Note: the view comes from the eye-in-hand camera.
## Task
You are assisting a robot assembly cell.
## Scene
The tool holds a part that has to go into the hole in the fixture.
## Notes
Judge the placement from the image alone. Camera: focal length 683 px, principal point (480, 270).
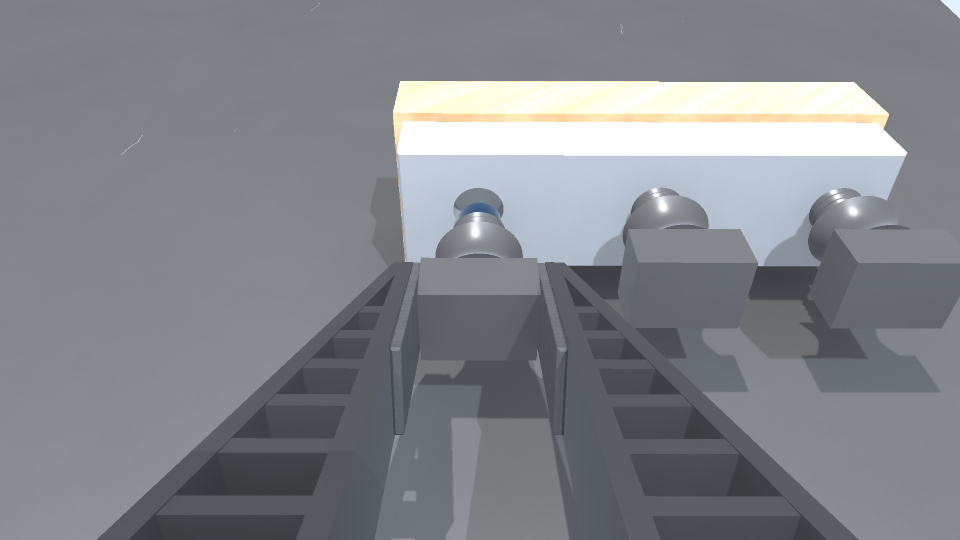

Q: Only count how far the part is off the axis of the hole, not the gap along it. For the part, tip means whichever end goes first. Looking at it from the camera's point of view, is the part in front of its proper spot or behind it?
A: behind

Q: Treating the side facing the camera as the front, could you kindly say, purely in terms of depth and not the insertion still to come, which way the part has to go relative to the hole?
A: Toward the front

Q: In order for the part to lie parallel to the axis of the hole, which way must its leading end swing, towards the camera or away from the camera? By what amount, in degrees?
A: 0°
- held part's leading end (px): (479, 220)
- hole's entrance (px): (478, 209)
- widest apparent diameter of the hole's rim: 50 px
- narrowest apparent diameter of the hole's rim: 42 px
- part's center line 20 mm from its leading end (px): (479, 265)
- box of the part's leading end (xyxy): [458, 202, 499, 237]
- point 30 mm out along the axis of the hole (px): (478, 279)
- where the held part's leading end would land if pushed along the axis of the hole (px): (479, 216)
